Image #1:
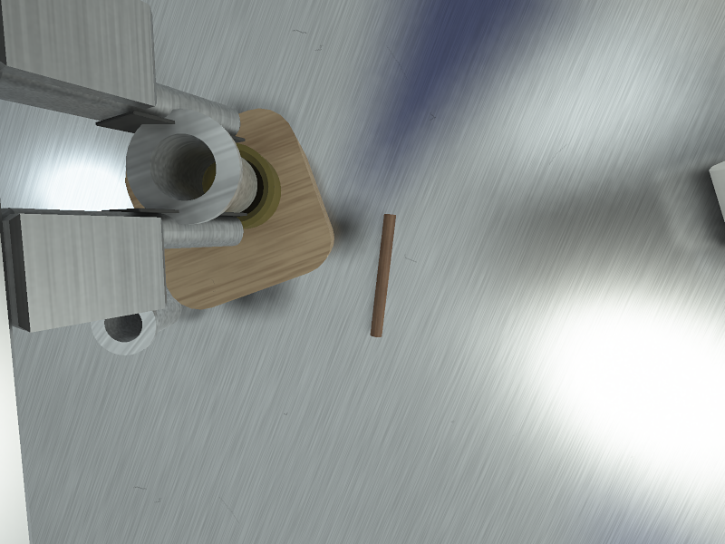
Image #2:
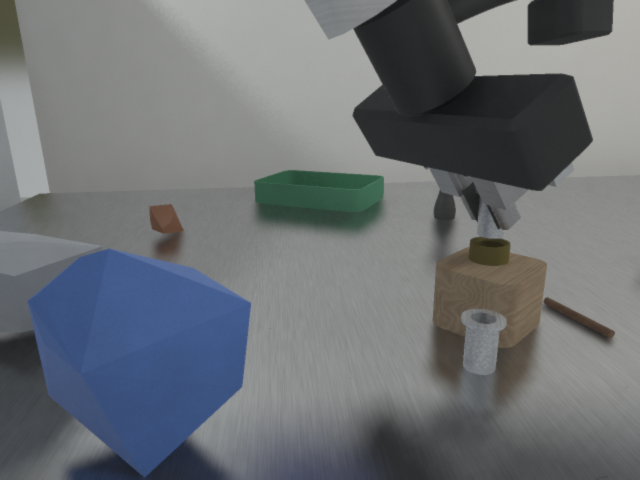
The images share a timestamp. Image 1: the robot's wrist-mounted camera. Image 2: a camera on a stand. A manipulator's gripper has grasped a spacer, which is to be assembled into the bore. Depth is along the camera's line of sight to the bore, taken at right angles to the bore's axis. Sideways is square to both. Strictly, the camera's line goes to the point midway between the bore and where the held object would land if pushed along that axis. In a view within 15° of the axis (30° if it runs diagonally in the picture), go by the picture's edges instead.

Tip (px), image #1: (226, 184)
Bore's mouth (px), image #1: (231, 186)
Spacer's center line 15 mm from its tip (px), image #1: (206, 176)
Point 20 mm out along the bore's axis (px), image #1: (206, 176)
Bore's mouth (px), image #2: (490, 242)
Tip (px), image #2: (490, 234)
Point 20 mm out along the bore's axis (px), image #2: (493, 210)
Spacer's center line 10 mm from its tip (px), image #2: (492, 218)
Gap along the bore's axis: 0.0048 m
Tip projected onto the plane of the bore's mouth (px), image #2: (490, 242)
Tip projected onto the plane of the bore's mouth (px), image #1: (231, 186)
